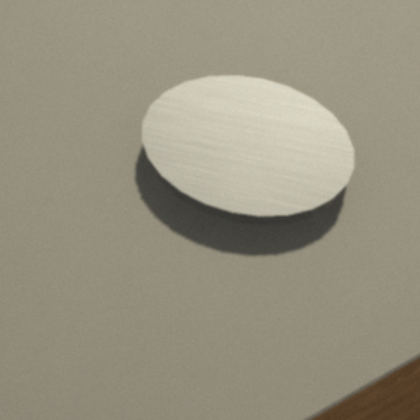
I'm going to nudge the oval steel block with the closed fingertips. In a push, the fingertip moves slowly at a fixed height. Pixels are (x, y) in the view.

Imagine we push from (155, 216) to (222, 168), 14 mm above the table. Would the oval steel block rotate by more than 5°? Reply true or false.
false
